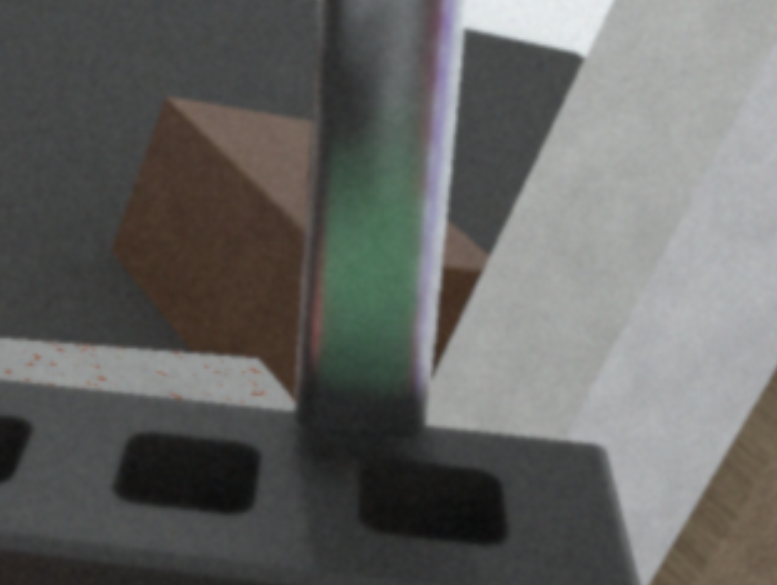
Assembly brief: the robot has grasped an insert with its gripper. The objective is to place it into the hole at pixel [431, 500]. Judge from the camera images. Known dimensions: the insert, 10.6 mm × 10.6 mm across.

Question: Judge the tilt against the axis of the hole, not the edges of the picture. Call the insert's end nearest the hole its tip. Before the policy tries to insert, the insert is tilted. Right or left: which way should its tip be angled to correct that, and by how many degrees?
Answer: Left, 2 degrees
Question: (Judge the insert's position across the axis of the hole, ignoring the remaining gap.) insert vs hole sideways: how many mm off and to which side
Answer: 7 mm, left
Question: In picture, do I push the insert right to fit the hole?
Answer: Yes
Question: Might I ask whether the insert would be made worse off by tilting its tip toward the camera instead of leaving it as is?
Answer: Yes
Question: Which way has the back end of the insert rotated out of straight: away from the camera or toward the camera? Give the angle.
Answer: Away from the camera, 3°
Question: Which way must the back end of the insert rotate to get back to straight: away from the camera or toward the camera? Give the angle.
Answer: Toward the camera, 3°
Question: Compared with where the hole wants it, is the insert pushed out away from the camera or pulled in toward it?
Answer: Pushed out
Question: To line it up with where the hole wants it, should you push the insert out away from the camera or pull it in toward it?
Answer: Pull in
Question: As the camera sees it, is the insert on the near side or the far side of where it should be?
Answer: the far side
